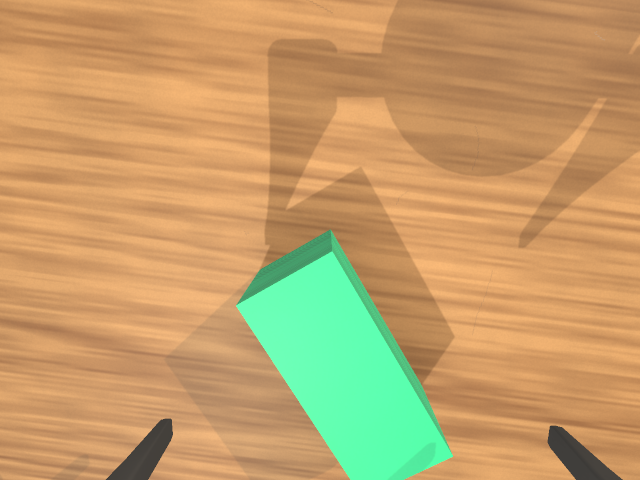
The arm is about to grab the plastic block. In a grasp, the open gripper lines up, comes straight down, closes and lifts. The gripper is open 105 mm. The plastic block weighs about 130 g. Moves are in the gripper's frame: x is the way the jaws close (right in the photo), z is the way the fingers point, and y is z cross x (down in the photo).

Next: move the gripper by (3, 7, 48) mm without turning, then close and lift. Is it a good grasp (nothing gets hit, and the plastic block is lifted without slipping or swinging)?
Yes.
